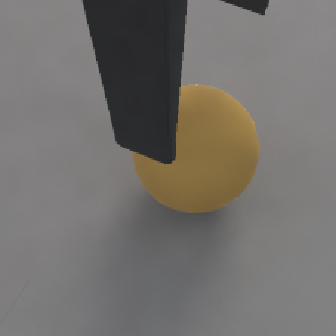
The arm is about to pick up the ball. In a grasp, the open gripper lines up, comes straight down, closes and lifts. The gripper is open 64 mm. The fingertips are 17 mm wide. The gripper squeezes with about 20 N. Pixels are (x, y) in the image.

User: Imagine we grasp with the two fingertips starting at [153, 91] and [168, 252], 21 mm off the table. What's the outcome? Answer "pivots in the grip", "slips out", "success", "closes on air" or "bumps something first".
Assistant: success
